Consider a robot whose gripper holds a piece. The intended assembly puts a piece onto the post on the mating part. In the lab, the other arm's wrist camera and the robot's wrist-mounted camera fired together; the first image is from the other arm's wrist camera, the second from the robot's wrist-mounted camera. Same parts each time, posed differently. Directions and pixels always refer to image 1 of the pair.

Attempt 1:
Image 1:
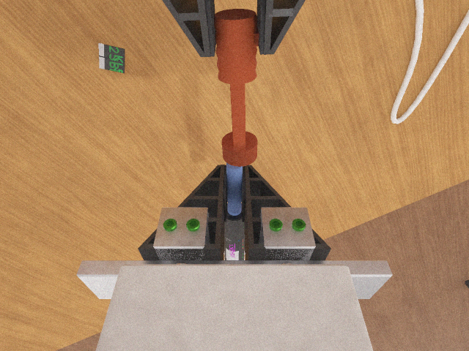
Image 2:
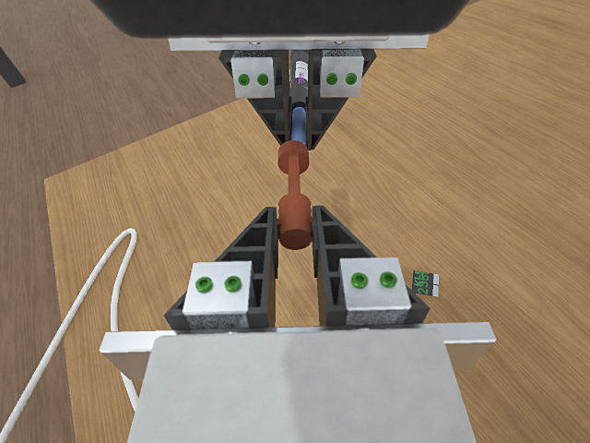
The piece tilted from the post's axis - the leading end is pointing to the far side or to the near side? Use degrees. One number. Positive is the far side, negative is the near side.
1
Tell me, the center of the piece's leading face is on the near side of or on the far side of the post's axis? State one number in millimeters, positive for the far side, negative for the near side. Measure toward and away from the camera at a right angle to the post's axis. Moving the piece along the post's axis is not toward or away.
0.1
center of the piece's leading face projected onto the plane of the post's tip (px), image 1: (239, 163)

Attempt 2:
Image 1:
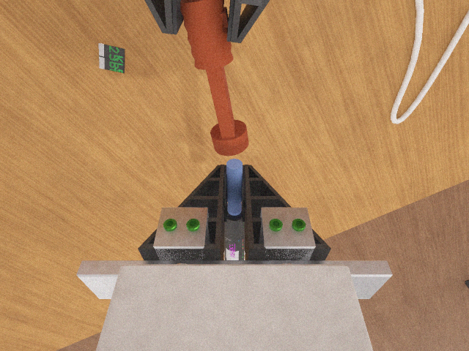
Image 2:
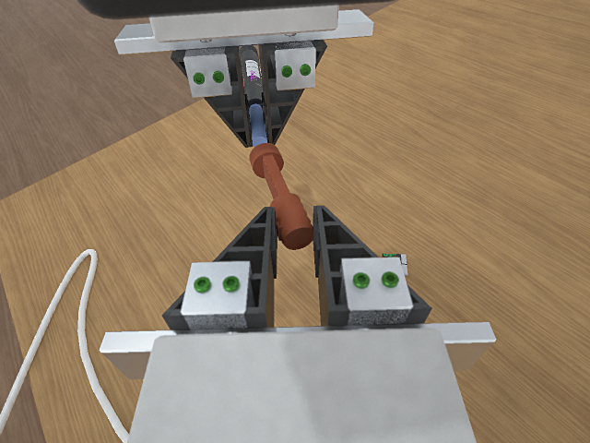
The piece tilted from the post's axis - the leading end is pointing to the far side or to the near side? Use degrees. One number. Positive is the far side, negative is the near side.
0
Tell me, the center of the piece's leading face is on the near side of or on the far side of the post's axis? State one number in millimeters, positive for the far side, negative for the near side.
1.2
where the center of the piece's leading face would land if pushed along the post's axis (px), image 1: (231, 162)

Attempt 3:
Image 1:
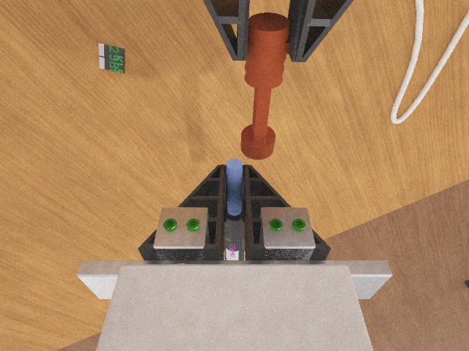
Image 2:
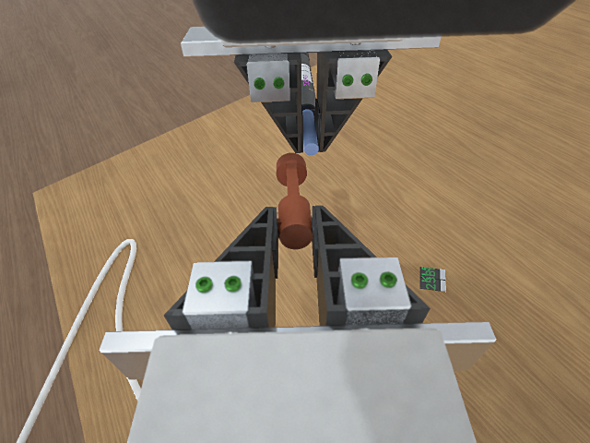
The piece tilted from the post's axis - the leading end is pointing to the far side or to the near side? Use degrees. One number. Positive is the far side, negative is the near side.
9
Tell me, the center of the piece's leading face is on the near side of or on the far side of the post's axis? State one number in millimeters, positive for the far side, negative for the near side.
7.3
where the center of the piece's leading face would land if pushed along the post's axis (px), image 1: (256, 154)

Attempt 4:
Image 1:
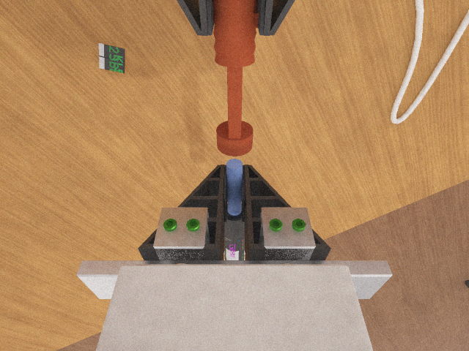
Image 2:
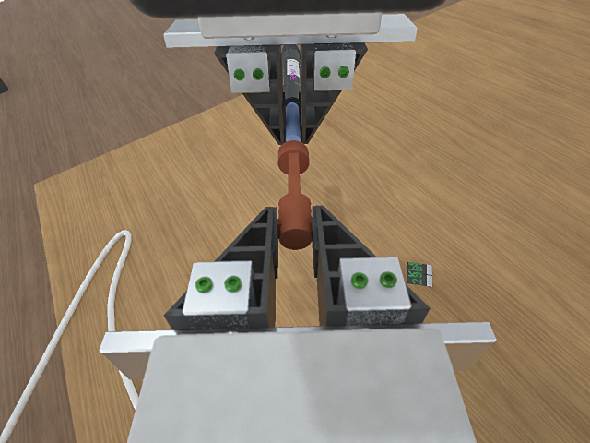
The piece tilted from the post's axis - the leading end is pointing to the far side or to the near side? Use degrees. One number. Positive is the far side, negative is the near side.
0
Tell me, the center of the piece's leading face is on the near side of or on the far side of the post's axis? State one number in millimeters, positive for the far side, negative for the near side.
0.0
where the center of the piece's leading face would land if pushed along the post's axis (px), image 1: (234, 163)
